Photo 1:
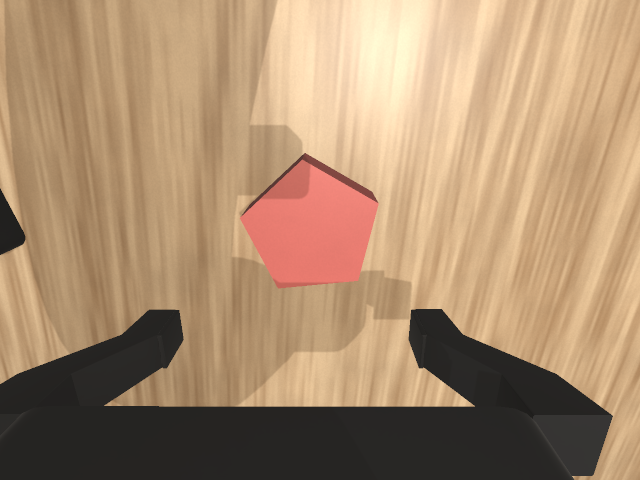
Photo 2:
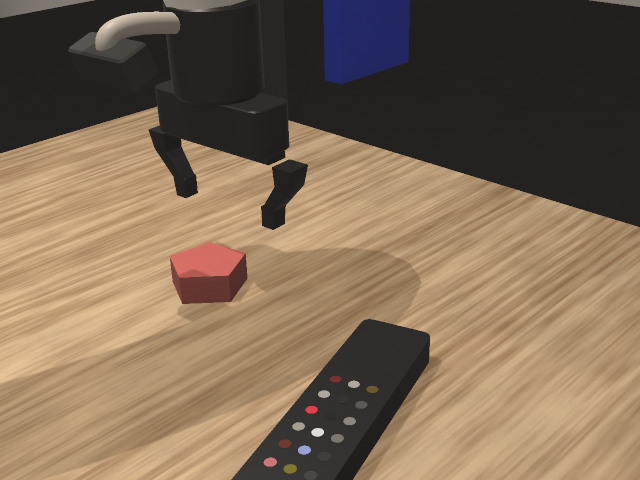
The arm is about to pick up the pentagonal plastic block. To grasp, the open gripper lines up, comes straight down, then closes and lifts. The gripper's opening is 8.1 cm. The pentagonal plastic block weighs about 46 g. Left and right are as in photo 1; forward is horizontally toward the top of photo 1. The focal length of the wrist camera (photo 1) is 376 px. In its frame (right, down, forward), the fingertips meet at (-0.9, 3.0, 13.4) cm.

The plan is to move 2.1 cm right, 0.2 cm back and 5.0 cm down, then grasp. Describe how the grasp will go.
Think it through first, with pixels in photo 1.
Open fingertips: (261, 270) and (429, 270)
Their height above the table: 0.9 cm
Way in: clear.
The fingers overlap it by 1.4 cm from their tips.
They only catch its edge, so the first finger pushes it aside.
Answer: A finger catches its edge, and pushes it aside.
